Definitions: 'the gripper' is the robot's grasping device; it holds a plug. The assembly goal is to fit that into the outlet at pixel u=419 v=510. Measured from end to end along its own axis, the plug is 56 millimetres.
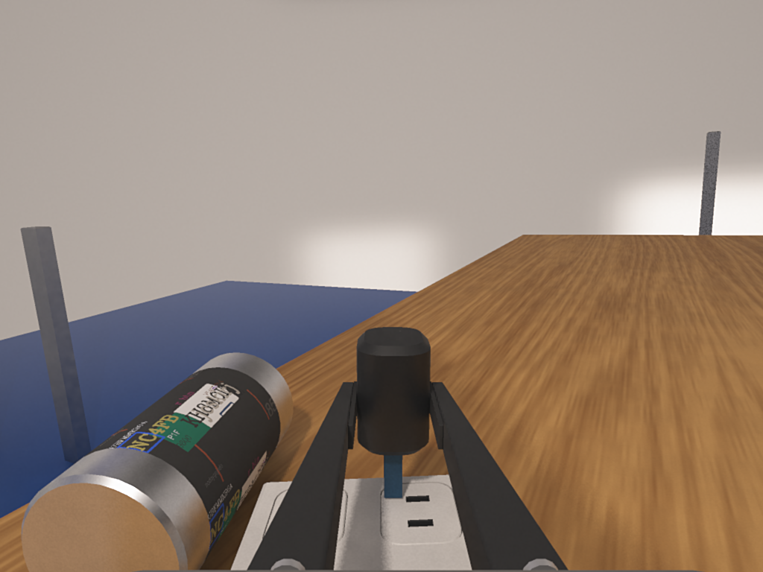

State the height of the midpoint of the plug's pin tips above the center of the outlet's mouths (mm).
0.5 mm

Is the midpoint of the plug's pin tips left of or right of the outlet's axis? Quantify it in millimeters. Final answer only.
Left, 8.8 mm

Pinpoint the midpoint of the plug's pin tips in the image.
(392, 487)

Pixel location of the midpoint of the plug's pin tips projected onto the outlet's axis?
(418, 509)

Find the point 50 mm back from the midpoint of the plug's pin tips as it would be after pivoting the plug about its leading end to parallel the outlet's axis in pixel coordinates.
(386, 355)

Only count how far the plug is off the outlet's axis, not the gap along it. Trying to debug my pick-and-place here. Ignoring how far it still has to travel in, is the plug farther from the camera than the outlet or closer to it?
Farther

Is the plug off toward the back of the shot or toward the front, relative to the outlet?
Toward the back

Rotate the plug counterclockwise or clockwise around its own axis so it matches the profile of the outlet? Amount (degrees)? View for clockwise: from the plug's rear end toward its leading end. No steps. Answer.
Clockwise, 0.1°

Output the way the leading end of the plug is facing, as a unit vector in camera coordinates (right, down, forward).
[0.00, 0.99, 0.17]

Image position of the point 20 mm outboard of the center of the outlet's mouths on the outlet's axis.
(417, 456)

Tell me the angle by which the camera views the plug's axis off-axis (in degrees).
58.6°

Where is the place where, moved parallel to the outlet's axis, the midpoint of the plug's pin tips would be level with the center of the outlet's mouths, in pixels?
(392, 488)

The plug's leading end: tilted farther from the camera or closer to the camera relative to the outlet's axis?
Closer

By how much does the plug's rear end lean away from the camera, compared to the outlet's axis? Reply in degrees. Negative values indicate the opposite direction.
2.0

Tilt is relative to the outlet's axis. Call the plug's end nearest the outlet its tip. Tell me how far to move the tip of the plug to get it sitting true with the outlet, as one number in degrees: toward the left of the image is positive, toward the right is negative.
-2.7°

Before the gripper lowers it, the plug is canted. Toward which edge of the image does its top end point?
Right

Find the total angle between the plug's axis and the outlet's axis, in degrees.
3.4°
